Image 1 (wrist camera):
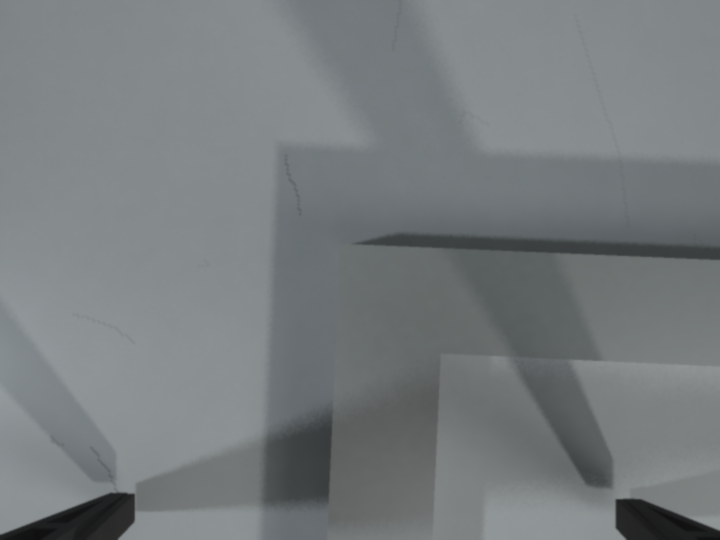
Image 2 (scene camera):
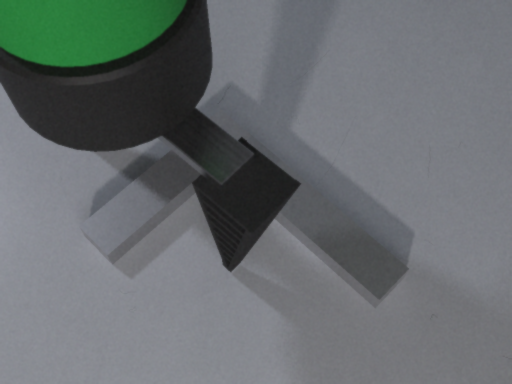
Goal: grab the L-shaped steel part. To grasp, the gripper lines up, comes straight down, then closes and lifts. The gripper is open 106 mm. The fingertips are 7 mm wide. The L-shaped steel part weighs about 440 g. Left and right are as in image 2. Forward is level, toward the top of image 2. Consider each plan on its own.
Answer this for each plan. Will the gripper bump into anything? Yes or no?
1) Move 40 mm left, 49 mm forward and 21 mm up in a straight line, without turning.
No
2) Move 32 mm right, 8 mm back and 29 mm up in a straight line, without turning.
No
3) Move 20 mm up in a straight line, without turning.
No
